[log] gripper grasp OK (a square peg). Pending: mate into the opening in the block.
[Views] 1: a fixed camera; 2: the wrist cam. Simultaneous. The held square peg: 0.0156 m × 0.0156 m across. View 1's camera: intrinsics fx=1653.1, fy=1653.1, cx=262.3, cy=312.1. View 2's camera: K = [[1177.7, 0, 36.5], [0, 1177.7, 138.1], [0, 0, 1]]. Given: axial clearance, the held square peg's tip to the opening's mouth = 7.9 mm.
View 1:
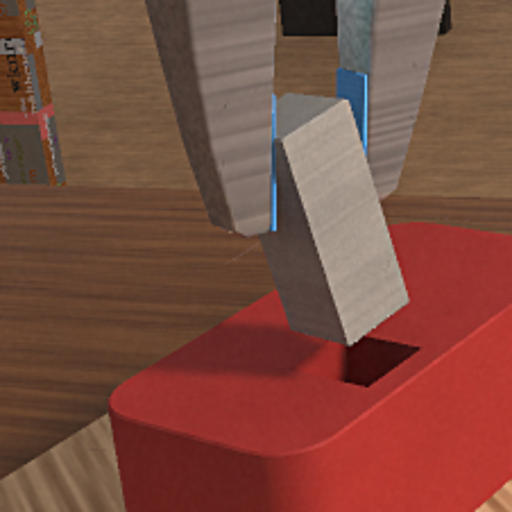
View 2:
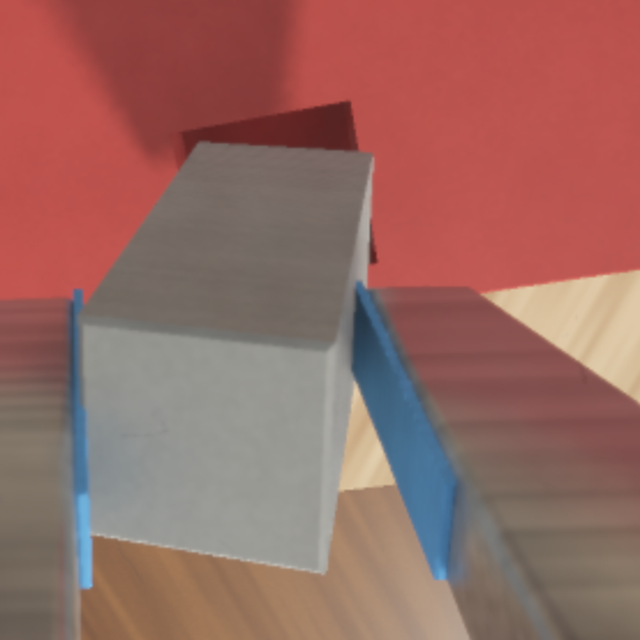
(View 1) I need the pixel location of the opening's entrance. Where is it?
(355, 358)
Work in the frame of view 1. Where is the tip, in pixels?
(350, 317)
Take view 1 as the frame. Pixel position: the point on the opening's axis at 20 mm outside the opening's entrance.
(344, 256)
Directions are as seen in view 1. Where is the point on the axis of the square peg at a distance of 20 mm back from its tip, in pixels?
(319, 220)
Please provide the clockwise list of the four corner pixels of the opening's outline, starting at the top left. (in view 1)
(288, 369), (344, 331), (422, 347), (367, 387)
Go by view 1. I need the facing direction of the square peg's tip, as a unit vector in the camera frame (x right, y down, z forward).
[0.30, 0.85, 0.44]
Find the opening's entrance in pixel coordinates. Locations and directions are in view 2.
(274, 199)
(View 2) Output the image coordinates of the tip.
(282, 226)
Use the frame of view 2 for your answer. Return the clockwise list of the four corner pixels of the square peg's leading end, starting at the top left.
(204, 145), (368, 155), (361, 307), (203, 292)
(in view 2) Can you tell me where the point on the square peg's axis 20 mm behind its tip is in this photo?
(249, 313)
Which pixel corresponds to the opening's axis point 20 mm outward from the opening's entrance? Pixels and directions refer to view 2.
(287, 292)
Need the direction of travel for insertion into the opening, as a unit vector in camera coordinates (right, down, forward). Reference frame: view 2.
[0.13, -0.34, 0.93]
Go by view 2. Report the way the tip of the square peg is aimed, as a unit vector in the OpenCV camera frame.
[0.32, -0.27, 0.91]
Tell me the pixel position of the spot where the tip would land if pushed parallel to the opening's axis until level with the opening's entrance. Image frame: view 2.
(277, 193)
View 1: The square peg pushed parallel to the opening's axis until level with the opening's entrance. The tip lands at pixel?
(354, 357)
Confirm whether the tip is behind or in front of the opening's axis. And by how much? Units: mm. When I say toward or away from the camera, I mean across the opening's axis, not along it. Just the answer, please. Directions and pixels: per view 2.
0.5 mm in front
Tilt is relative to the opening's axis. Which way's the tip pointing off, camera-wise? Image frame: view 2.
Away from the camera.
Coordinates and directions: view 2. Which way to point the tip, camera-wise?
Toward the camera.
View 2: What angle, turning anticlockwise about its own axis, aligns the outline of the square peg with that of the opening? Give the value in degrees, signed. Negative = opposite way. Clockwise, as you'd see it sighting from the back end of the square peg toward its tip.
+11
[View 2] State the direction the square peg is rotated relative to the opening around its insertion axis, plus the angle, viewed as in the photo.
clockwise, 11°
